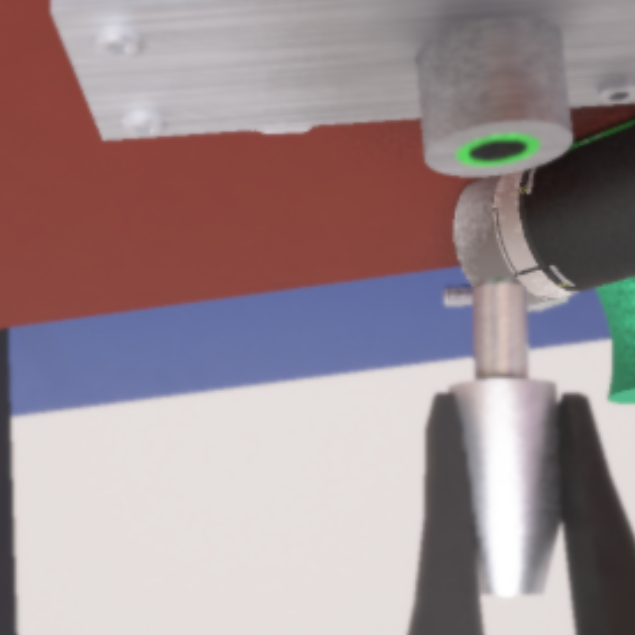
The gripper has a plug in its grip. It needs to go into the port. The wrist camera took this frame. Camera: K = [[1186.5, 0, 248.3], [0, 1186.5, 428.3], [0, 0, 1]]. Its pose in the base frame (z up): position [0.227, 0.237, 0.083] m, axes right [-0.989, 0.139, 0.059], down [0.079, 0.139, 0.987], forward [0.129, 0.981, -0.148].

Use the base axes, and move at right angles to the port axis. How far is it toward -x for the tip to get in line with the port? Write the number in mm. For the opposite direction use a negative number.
+1.1
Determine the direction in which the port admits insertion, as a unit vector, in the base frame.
[0.00, 0.00, -1.00]
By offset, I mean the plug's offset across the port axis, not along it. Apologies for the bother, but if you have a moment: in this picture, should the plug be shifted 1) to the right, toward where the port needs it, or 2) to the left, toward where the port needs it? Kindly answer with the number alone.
1
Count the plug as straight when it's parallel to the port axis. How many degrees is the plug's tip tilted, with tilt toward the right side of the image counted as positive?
3.7°
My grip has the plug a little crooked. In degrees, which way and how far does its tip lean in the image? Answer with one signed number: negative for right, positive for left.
-3.7°
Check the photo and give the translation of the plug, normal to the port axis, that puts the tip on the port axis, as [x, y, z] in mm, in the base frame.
[-1.1, -0.4, 0.0]
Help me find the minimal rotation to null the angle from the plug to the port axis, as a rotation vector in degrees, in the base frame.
[1, -4, 0]
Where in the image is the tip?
x=499, y=281
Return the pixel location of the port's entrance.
x=497, y=150
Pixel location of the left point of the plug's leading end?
x=480, y=282
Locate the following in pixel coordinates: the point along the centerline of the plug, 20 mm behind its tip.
x=503, y=474
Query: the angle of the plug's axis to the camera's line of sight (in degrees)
76.6
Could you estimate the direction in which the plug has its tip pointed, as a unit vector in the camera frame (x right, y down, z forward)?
[0.00, -0.99, 0.12]
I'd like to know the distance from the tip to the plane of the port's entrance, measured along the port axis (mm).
14.0
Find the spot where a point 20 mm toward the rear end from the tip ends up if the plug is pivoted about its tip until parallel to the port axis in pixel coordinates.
x=517, y=473
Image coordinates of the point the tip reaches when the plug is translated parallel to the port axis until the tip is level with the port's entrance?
x=487, y=152
